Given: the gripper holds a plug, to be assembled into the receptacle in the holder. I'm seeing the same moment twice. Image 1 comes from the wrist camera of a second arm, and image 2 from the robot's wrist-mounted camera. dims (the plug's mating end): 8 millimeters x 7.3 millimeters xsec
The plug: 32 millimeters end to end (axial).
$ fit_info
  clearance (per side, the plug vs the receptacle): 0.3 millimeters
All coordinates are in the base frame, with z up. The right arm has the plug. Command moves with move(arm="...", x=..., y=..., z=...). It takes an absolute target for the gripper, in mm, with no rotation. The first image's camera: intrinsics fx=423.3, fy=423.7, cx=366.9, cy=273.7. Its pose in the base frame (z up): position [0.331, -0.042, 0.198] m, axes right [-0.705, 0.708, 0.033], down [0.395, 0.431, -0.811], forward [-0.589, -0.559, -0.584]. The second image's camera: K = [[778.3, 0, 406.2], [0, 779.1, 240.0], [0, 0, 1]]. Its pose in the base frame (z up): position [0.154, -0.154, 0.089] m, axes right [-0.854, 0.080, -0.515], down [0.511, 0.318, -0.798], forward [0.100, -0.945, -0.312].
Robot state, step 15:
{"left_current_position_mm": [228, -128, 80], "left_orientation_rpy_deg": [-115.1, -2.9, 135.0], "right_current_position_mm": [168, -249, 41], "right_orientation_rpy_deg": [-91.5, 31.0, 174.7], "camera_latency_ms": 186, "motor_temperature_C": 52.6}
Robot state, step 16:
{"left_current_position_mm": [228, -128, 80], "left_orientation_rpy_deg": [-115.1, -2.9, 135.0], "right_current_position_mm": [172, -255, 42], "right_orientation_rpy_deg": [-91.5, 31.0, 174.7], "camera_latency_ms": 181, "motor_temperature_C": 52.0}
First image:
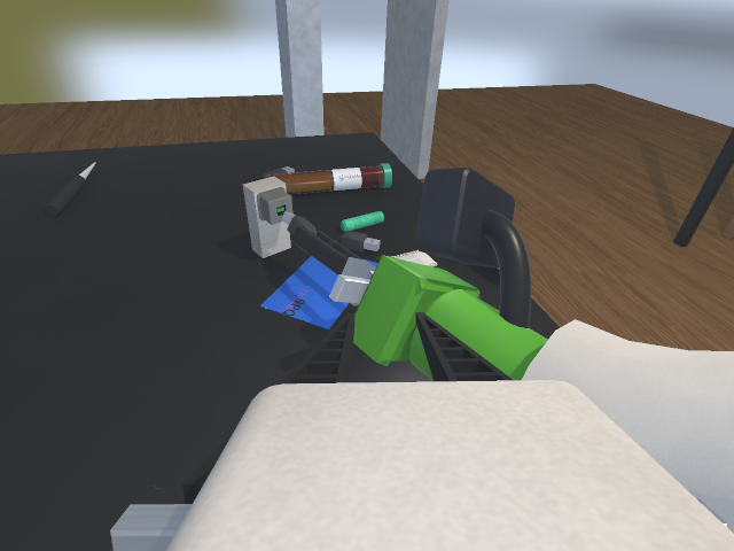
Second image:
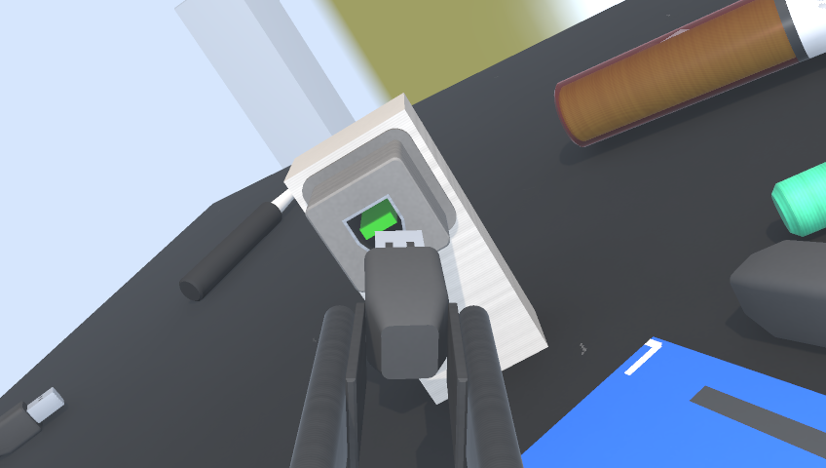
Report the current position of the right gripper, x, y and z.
[172, -255, 42]

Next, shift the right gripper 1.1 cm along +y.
move(arm="right", x=172, y=-244, z=42)

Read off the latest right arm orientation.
[-91.5, 31.0, 174.7]

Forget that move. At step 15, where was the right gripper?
[168, -249, 41]
